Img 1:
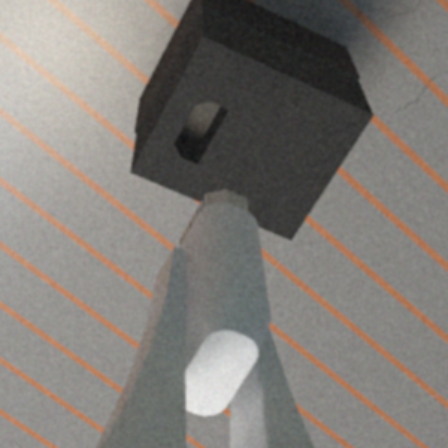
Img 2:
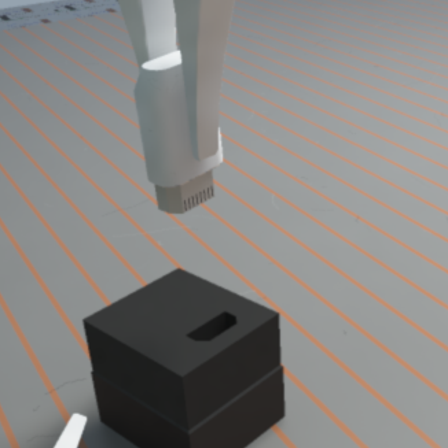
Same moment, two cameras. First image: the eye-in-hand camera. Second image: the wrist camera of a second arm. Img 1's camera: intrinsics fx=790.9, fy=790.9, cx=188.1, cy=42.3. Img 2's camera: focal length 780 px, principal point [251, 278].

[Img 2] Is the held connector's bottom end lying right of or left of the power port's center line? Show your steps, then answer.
Tip at [190, 201], power port at [214, 327]
Gap along the axis ≈ 47.4 mm
Pushed straight in, it lands at [203, 334]
Its miss has a component of 11.4 px left
Scale that way ≈ 3.09 px/mm
Offset = 11.4 / 3.09 = 3.7 mm
Final answer: left
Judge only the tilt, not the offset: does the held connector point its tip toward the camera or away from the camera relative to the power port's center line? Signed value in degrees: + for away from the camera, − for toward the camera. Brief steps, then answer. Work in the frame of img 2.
Tip at [190, 201]
30 mm back along its center line: [177, 103]
If it were straight, that would be at [180, 101]
The difference has a component of 1.5 px toward the camera
At about 1.14 px/mm, that's 1.5 / 1.14 = 1.3 mm
Its tail end leans asin(1.3 / 30) = 2° that way, so its tip points away from the camera
Final answer: 2
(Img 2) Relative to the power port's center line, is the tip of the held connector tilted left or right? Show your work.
Tip at [190, 201]
30 mm back along its center line: [177, 103]
If it were straight, that would be at [180, 101]
The difference has a component of 3.1 px left
At about 3.7 px/mm, that's 3.1 / 3.7 = 0.8 mm
Its tail end leans asin(0.8 / 30) = 2° that way, so its tip points right
Final answer: right
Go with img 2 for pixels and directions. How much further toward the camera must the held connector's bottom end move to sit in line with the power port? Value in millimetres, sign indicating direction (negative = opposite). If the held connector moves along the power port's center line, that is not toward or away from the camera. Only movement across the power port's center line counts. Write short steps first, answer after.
Img 2: tip at [190, 201], power port at [214, 327]
Img 1: tip at [209, 224], power port at [198, 131]
Let g be the gap along the axis, d the offset away from img 2's camera, and s the offset to the right in img 2
s ≈ -3.7 mm
In img 2 it looks 37.3 mm out along the axis: 0.83 g + 0.56 d = 37.3
In img 1 it looks 19.0 mm out along the axis: 0.49 g + 0.81 d + 0.33 s = 19.0
Solving: g = 47.5 mm, d = -3.8 mm
Final answer: -3.8
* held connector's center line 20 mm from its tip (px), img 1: [211, 285]
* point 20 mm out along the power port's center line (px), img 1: [198, 172]
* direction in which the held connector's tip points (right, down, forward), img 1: [0.00, -0.34, 0.94]
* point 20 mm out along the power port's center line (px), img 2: [209, 275]
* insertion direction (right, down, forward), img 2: [0.05, 0.86, 0.51]
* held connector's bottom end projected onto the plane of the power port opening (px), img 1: [207, 115]
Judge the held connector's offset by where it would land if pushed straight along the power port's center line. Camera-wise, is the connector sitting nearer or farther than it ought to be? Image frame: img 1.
nearer
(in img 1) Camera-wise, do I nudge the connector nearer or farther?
farther
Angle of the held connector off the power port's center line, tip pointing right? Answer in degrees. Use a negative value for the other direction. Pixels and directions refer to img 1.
-1
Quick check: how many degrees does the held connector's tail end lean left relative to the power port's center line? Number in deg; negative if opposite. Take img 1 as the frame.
-1
